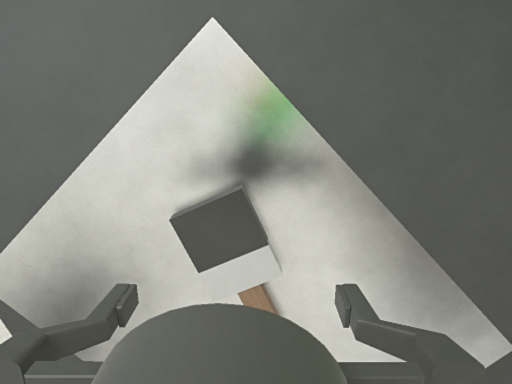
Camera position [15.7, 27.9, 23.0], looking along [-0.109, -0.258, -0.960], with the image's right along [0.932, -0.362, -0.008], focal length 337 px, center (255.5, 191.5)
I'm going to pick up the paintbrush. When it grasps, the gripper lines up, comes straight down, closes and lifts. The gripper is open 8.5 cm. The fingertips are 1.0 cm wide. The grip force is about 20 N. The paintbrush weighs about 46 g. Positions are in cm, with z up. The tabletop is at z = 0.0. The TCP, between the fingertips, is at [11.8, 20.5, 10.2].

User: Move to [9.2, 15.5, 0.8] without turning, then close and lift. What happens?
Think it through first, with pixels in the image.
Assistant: Open fingertips: [180, 286] and [294, 286]
Their height above the table: 0.8 cm
Way in: clear.
The fingers overlap it by 0.5 cm from their tips.
Width at the pads: 4.3 cm
Once gripped, the pads press on it about 20° from head-on.
Weight: about 46 g
Center of mass: [243, 274], 1.0 cm horizontally from the middle of where it's gripped
The pads can hold that.
Answer: It's held firmly, and lifts cleanly.

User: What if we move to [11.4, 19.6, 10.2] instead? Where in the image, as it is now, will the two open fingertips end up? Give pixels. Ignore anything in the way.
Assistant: [138, 313] and [331, 314]

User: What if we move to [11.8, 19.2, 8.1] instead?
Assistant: [163, 289] and [333, 289]

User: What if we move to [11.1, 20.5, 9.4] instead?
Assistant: [131, 287] and [316, 287]

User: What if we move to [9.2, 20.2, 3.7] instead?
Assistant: [140, 250] and [274, 250]
